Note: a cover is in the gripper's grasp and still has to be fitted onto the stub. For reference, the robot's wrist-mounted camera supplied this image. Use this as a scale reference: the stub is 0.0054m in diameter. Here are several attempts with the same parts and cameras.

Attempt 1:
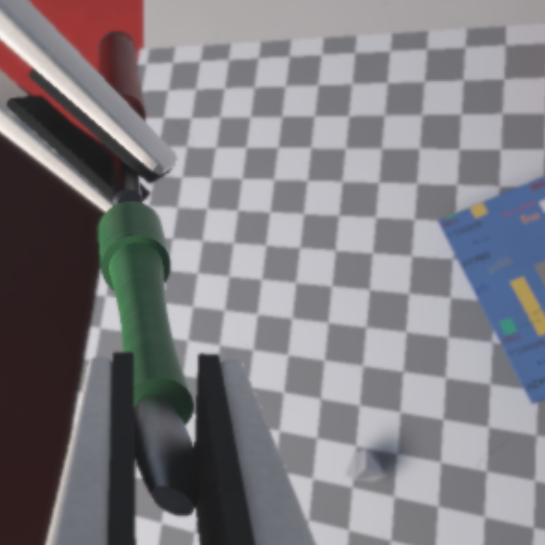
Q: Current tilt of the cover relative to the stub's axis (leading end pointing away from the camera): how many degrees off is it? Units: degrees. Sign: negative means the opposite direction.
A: -2
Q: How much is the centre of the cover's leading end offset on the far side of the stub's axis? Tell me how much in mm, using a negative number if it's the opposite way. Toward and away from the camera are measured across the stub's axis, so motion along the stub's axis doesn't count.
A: -1.2
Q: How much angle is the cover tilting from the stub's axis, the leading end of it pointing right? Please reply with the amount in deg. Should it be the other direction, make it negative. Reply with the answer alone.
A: -2
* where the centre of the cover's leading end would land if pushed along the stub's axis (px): (128, 198)

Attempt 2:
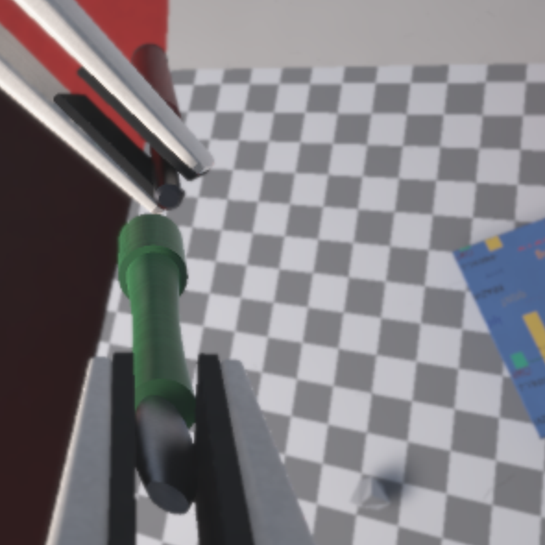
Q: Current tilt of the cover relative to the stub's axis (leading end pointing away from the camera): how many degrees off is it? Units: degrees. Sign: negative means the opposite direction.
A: -1
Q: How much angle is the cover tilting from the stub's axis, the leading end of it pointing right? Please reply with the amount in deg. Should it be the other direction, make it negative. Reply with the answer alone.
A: 0
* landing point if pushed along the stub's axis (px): (147, 200)

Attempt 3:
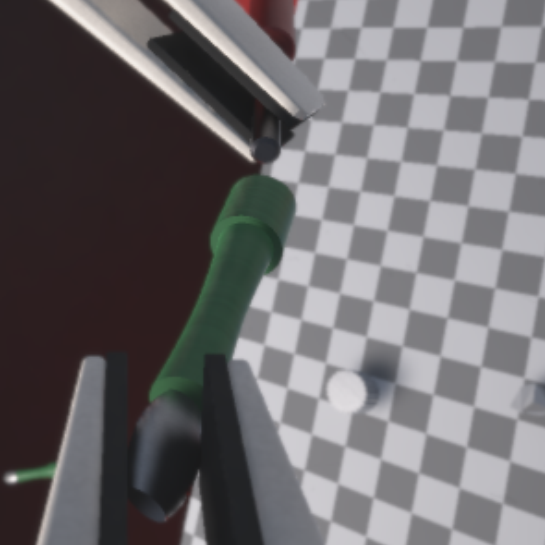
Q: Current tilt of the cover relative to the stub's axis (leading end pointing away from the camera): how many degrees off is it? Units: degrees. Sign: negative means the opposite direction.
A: -1
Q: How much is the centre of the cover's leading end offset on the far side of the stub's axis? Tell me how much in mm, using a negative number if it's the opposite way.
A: -0.1
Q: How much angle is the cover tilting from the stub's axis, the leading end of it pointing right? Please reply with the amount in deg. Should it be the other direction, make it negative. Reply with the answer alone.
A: +10
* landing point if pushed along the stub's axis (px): (265, 152)

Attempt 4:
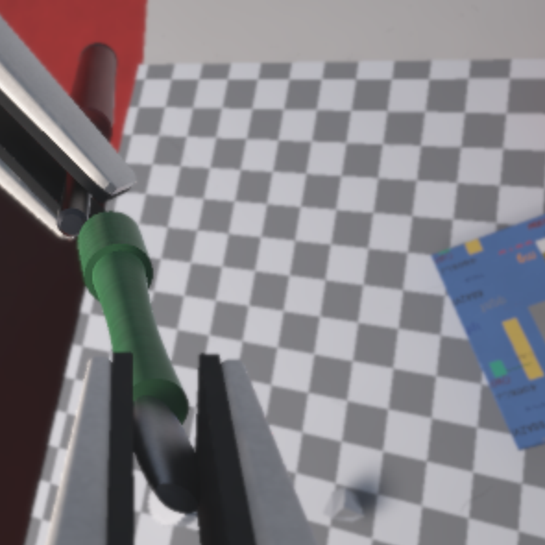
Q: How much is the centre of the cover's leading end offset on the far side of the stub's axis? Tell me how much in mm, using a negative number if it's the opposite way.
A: +0.5
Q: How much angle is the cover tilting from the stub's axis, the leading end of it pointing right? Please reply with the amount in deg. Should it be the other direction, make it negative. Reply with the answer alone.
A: -7
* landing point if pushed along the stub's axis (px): (110, 231)

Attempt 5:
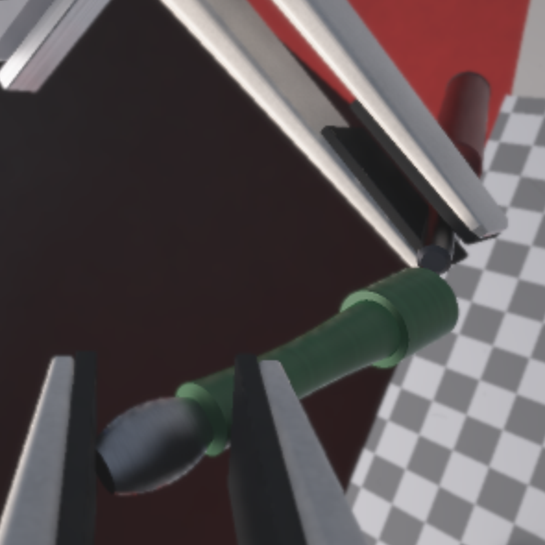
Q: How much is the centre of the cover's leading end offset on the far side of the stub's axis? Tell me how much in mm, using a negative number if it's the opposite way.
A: -1.6
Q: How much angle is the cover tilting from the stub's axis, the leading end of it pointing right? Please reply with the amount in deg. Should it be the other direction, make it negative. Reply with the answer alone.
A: +26
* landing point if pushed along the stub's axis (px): (434, 253)

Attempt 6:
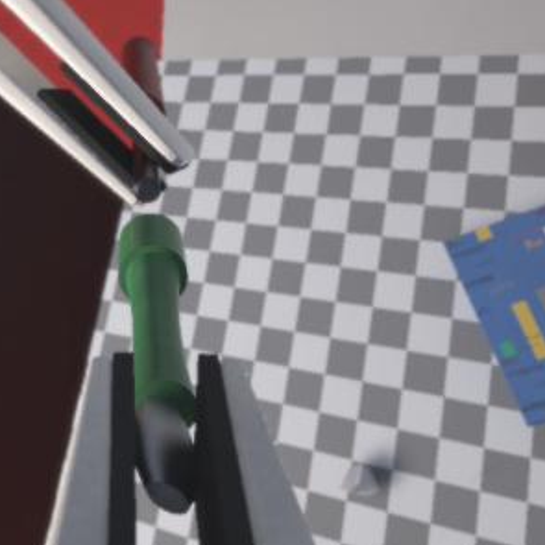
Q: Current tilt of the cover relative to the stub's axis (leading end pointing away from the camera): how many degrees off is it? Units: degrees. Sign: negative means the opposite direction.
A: 0
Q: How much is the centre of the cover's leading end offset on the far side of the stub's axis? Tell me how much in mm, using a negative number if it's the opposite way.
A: 0.0
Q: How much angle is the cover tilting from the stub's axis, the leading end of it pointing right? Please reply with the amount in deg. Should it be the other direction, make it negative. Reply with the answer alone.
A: 0
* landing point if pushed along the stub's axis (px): (147, 191)

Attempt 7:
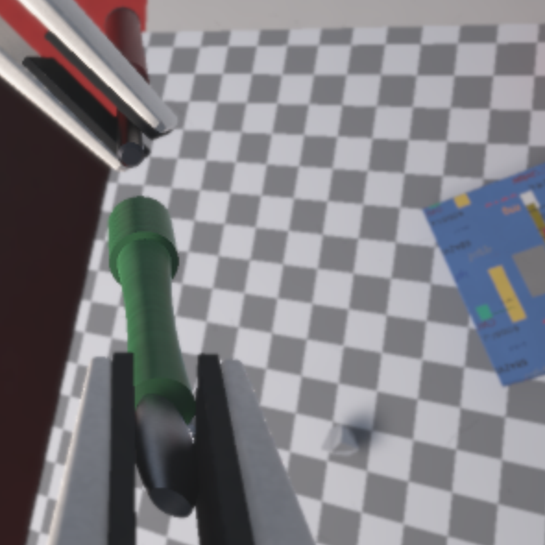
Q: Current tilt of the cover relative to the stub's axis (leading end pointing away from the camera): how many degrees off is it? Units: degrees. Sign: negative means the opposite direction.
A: -2
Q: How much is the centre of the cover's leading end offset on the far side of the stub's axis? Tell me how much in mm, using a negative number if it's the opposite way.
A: +1.1
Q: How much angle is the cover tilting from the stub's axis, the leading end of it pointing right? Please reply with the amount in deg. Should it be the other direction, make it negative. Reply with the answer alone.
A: -1
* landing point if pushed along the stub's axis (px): (134, 161)
